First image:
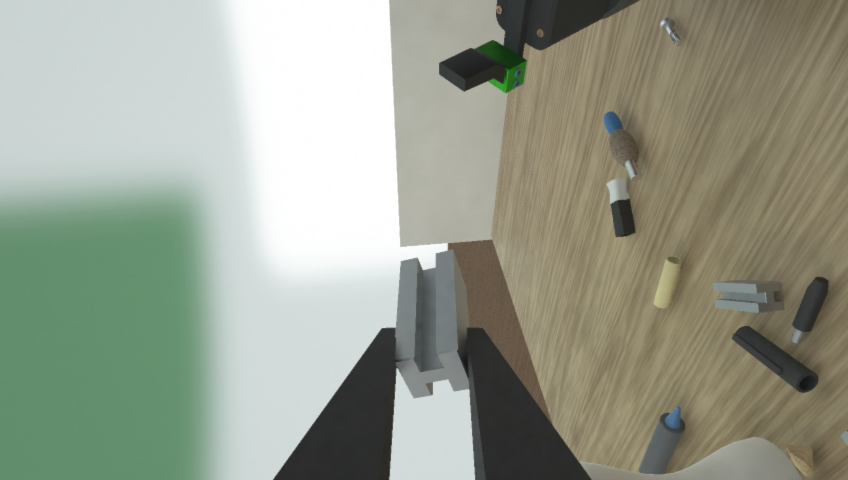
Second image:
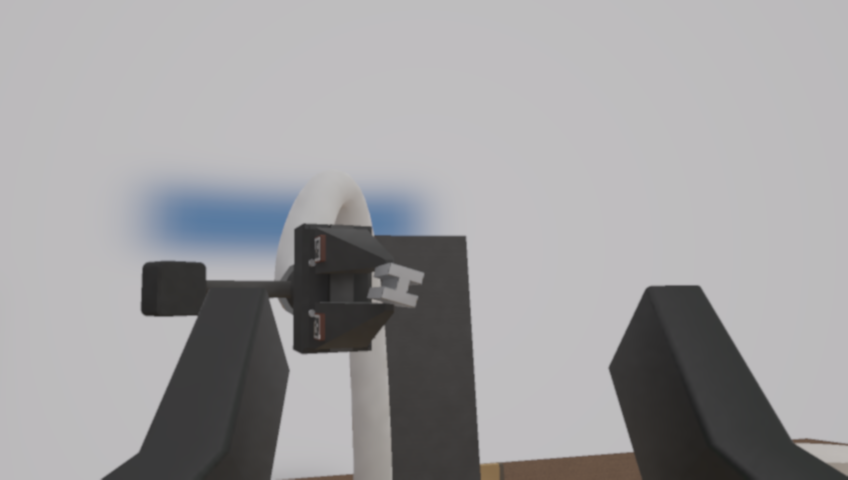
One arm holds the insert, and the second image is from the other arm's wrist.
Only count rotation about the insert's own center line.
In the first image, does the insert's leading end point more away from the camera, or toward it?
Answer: Away

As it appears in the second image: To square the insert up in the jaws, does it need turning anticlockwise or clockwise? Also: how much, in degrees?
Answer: 16° anticlockwise
